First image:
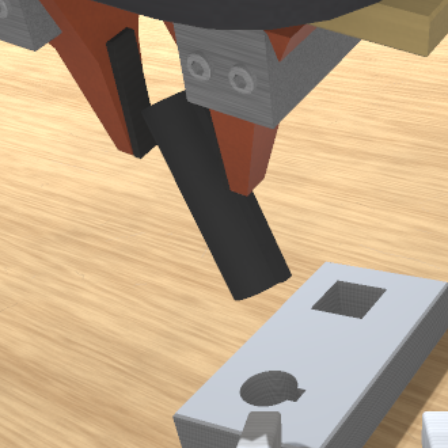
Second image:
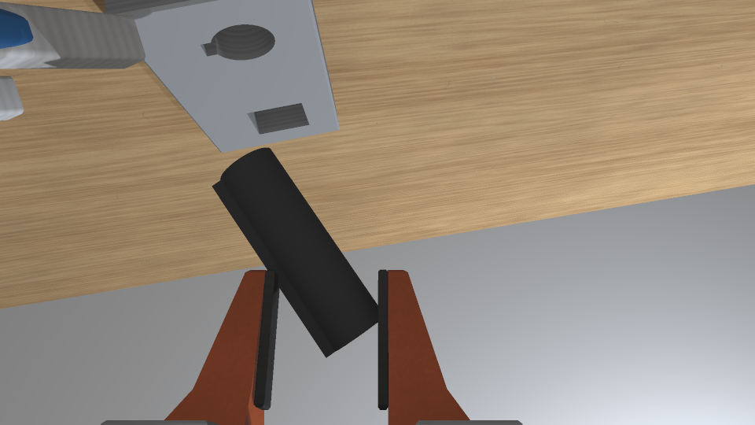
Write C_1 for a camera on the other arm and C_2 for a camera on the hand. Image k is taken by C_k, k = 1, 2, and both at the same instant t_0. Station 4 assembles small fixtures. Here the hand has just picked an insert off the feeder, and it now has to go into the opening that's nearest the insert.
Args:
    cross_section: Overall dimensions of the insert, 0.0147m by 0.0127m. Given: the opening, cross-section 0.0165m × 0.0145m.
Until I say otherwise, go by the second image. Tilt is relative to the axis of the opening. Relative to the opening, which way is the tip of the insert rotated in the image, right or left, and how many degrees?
Left, 24.2 degrees

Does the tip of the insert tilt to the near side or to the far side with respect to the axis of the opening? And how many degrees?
1.8° to the near side

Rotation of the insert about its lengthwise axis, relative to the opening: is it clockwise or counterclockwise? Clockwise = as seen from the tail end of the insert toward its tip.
Counterclockwise

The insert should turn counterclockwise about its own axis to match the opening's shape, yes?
No

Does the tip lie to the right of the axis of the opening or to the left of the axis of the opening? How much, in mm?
3.4 mm left

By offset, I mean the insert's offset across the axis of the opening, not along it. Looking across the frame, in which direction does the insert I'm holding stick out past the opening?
To the left.
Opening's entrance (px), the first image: (268, 388)
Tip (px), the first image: (259, 287)
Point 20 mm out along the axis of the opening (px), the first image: (254, 320)
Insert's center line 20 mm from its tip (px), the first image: (219, 204)
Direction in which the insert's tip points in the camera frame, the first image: [0.40, 0.86, 0.33]
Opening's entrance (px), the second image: (243, 43)
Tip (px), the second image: (246, 165)
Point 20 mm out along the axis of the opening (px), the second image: (255, 122)
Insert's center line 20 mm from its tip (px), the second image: (297, 241)
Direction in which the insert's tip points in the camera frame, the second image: [-0.57, -0.81, 0.11]
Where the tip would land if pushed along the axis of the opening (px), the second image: (228, 45)
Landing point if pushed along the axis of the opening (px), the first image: (280, 391)
